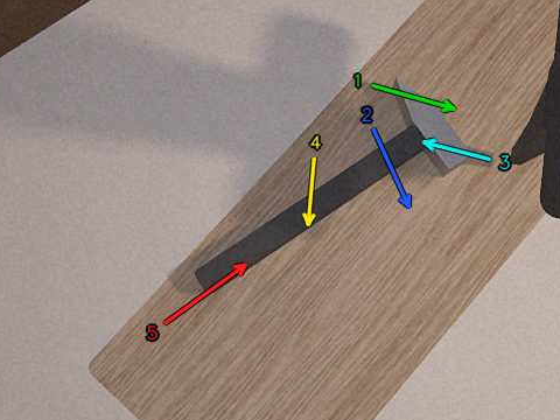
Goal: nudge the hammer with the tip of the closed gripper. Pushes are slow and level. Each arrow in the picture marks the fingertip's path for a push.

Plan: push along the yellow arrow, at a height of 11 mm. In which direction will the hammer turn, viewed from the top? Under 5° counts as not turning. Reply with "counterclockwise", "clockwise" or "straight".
counterclockwise
